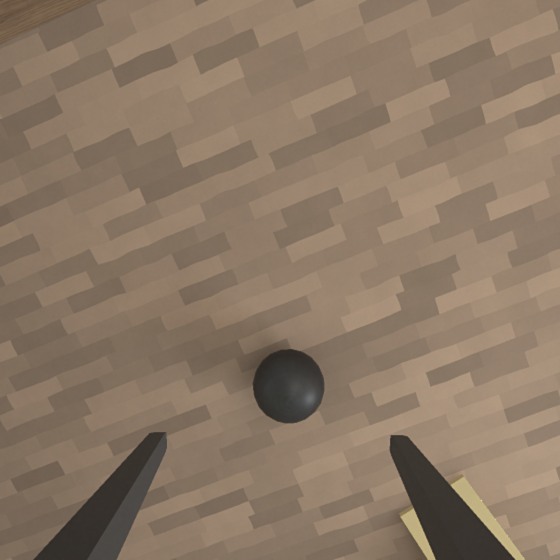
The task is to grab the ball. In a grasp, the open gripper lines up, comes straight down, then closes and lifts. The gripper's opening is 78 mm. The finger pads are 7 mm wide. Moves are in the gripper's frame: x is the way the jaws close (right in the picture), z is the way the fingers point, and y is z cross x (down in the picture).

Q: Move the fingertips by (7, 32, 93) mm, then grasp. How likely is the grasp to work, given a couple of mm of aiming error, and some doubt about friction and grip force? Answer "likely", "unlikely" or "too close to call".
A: likely

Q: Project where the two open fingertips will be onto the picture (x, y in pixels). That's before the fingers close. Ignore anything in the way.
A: (226, 399) and (353, 400)

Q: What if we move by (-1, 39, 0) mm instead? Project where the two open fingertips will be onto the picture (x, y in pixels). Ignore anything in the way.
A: (167, 537) and (380, 540)

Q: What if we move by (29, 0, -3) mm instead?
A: (249, 446) and (478, 449)

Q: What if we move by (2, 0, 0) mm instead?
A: (171, 439) and (394, 442)
